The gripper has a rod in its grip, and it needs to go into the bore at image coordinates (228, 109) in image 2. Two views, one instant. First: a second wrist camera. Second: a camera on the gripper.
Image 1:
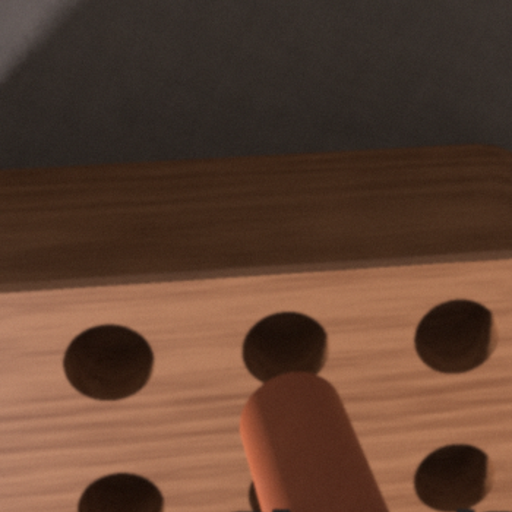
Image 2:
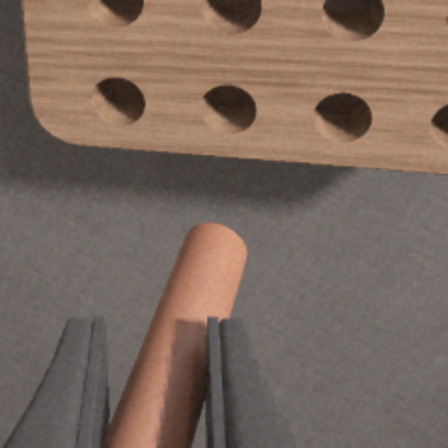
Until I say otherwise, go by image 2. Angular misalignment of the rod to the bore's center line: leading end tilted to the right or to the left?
right
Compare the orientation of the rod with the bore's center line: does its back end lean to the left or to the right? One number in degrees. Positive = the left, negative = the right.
9
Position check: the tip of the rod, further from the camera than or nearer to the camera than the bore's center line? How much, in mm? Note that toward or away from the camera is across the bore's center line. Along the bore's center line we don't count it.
10 mm further
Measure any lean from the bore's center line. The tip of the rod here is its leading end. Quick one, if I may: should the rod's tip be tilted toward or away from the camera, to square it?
Away
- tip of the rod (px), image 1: (291, 418)
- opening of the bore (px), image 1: (286, 349)
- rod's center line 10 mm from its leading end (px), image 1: (313, 480)
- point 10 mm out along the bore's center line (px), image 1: (289, 400)
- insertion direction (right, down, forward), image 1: [-0.13, -0.31, 0.94]
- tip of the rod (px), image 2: (215, 248)
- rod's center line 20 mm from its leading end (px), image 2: (179, 351)
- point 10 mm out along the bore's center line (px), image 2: (223, 139)
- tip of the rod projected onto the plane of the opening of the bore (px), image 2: (227, 153)
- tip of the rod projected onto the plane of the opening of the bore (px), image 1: (281, 279)
